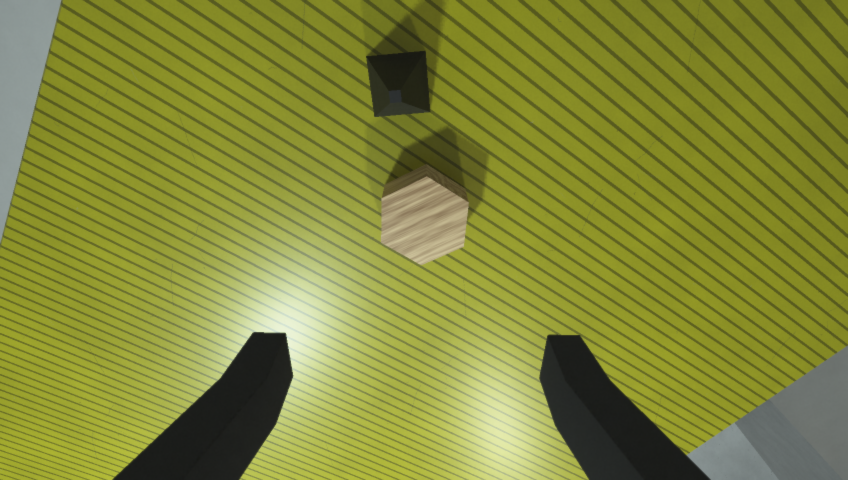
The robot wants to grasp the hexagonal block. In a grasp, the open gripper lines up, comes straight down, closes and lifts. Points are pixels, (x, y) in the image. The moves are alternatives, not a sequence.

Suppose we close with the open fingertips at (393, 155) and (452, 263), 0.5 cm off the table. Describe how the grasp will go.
It's held firmly, and lifts cleanly.

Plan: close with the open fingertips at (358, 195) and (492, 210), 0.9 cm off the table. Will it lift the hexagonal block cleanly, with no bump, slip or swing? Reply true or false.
true

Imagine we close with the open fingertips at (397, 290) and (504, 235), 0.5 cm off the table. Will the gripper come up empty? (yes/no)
yes
